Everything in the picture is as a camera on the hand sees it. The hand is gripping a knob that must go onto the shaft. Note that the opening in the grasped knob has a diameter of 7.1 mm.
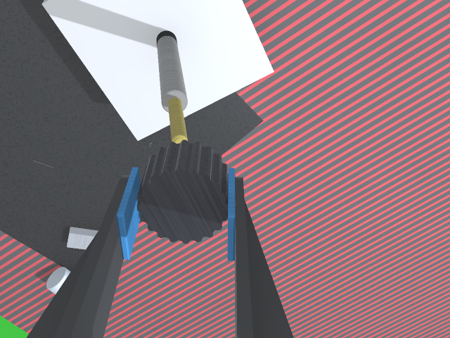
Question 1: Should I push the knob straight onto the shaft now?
Not yet. Swing the knob's rear end 9° right, pivoting on its leading end. Shift the knob 0.11 cm left and 0.31 cm farther from the camera. Then slide it straight on.
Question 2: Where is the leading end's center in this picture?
[187, 177]
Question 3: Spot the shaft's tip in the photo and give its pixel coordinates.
[180, 143]
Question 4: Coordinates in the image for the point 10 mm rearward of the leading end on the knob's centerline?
[185, 192]
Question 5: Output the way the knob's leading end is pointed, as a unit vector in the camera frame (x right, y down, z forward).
[0.01, -0.53, 0.85]
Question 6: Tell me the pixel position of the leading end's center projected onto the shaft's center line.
[185, 184]
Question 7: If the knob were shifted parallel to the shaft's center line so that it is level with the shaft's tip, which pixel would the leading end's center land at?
[181, 136]
